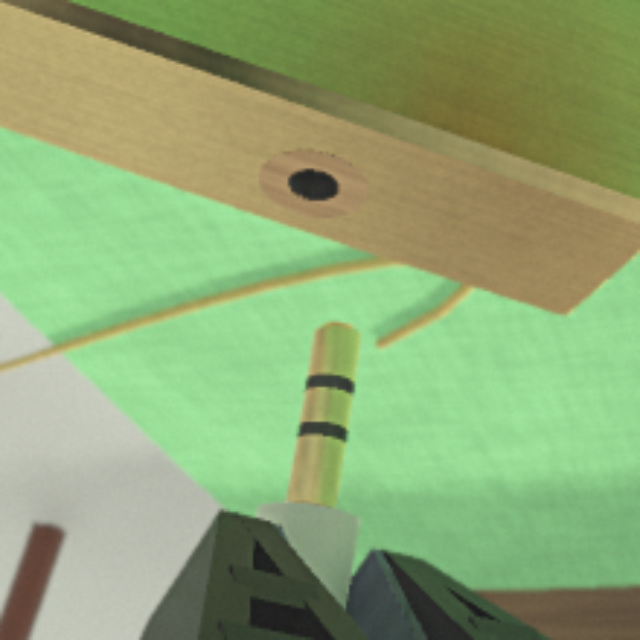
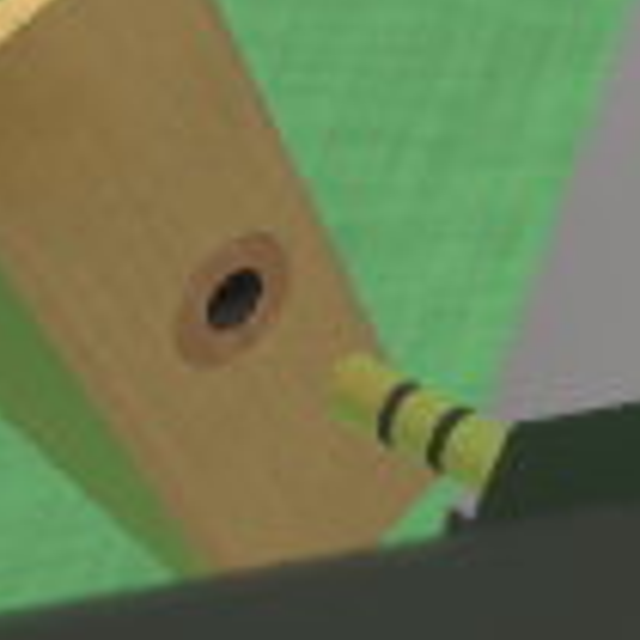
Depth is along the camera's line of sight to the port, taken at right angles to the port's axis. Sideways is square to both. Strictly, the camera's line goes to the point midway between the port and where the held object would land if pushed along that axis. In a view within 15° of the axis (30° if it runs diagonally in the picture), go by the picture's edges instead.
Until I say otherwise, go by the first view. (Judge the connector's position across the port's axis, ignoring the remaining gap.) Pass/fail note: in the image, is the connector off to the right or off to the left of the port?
Off to the right
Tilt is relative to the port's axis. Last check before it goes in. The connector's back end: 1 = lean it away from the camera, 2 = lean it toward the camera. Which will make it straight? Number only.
2
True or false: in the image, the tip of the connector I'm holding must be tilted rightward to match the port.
True
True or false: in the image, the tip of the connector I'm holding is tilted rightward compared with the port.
False
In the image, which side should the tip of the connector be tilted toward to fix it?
Right
